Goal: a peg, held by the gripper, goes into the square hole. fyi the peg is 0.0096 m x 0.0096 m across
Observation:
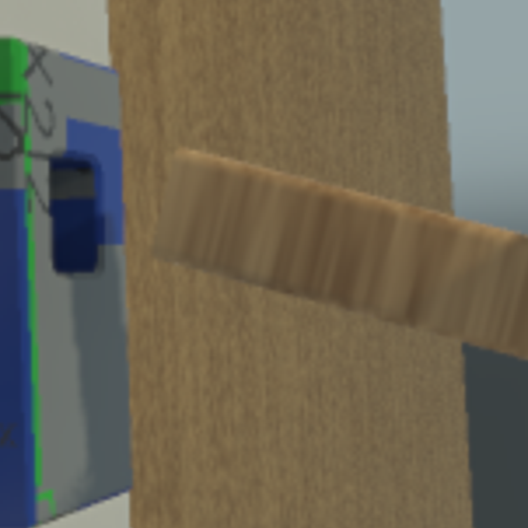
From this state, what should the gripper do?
Tilt the peg's back end 16 degrees toward the top of the picture, pivoting on its tip. Shift the peg 1 mm toward the bottom of the picture and 2 mm toward the viewer. Then guide it straight in.
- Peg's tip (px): (182, 204)
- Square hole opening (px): (78, 215)
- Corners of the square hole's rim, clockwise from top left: (50, 153), (99, 161), (103, 273), (54, 273)
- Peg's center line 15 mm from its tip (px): (346, 248)
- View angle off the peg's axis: 70 degrees
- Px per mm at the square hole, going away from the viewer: 4.9
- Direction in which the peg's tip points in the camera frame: [-0.95, -0.25, 0.16]
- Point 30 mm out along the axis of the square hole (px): (419, 202)
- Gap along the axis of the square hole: 9 mm
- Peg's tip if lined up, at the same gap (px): (175, 211)
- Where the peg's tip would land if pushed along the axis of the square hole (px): (86, 208)
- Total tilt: 16 degrees
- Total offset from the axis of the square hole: 2 mm
